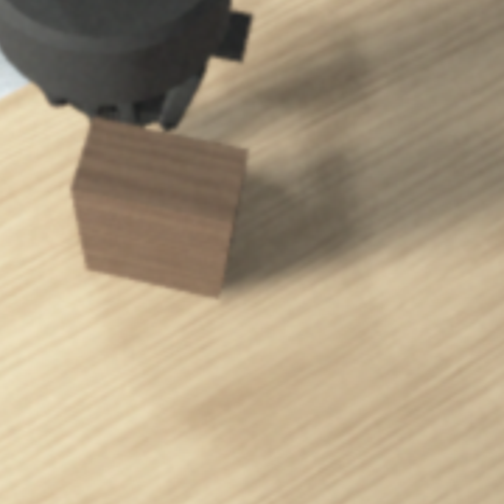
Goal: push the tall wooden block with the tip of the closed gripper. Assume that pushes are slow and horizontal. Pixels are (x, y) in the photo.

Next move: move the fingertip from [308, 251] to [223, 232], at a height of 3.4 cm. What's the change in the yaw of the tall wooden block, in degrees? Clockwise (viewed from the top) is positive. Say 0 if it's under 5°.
0
